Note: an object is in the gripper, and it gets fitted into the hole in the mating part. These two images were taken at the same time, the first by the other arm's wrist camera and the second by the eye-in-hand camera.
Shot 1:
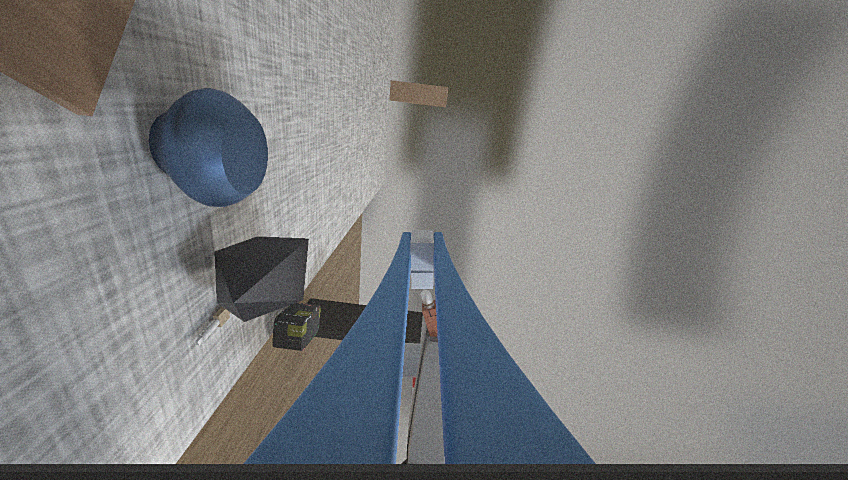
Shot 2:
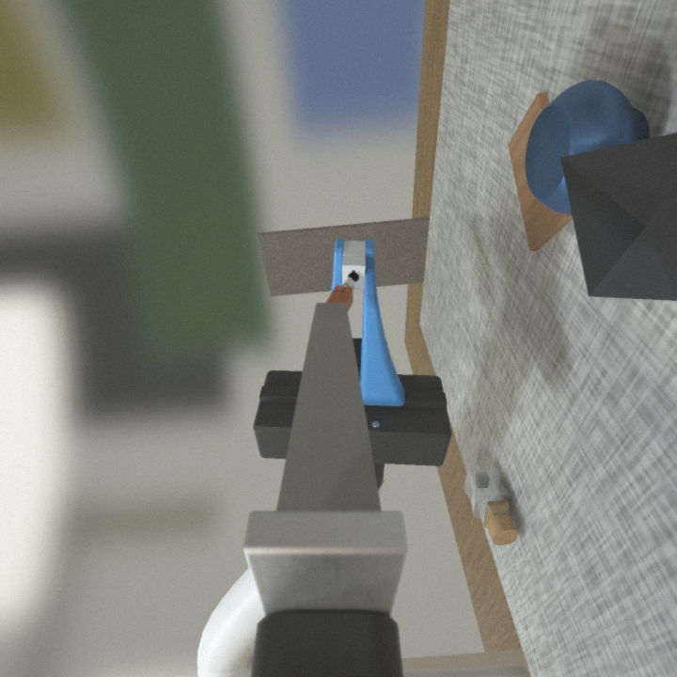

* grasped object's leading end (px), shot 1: (425, 292)
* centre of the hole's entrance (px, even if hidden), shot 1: (422, 281)
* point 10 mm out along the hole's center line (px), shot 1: (422, 296)
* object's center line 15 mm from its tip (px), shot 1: (431, 314)
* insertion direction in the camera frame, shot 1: [0.00, -0.89, -0.45]
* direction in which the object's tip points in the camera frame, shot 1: [-0.26, -0.88, -0.40]
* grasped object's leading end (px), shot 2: (349, 283)
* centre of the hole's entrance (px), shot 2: (353, 277)
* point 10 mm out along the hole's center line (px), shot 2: (352, 288)
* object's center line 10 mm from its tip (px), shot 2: (343, 295)
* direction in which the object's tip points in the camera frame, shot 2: [0.32, -0.63, 0.71]
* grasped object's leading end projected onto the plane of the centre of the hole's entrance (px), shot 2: (350, 274)
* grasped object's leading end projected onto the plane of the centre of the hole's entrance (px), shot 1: (425, 279)
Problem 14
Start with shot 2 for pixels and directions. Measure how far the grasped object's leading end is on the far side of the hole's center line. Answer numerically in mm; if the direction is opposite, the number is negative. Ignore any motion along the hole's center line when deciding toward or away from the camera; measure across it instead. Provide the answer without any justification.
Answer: -1.6
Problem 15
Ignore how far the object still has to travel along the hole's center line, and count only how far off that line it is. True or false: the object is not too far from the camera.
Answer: True
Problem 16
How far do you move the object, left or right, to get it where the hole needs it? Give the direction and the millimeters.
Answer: 1.6 mm right
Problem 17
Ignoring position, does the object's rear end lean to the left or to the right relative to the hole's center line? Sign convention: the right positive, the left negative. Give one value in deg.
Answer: -15
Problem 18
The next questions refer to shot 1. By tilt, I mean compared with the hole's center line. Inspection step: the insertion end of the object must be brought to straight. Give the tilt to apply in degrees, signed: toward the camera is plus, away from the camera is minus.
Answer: 2°
